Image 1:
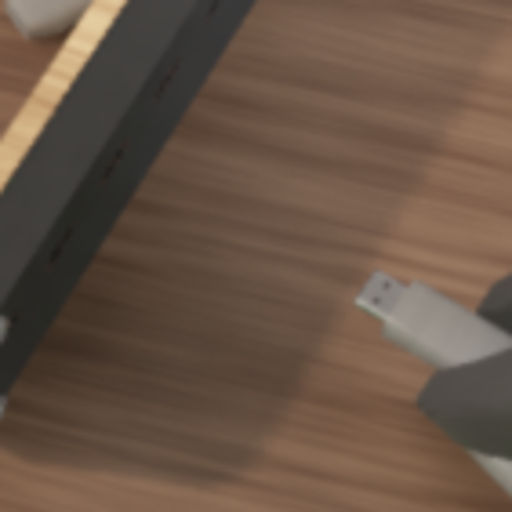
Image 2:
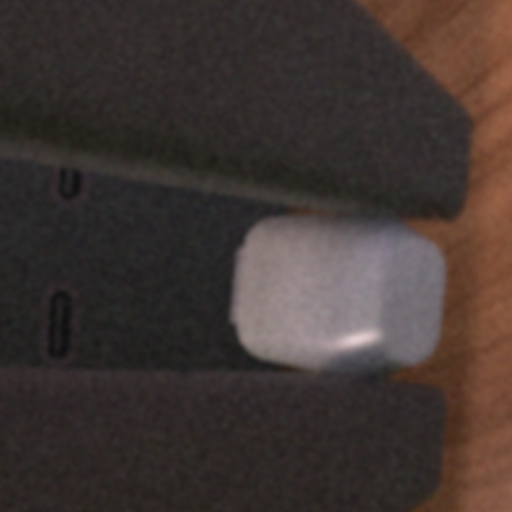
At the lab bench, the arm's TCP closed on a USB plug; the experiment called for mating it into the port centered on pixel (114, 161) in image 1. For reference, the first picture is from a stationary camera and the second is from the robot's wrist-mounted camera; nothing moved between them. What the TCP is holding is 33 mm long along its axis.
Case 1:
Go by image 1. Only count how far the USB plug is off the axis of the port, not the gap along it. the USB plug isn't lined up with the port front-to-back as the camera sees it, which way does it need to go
forward, toward the camera
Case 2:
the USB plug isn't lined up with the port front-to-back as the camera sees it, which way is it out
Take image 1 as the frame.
back, away from the camera
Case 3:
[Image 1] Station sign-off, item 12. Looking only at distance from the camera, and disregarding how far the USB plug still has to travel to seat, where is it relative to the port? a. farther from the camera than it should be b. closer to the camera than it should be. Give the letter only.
a
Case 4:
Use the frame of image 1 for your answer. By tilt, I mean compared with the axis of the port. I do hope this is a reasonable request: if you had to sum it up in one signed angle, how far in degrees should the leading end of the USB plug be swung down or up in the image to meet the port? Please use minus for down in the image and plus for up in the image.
-4°
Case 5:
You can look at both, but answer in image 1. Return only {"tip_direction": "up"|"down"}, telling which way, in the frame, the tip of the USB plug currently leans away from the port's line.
{"tip_direction": "up"}
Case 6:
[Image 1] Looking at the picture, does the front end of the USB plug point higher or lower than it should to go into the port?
higher
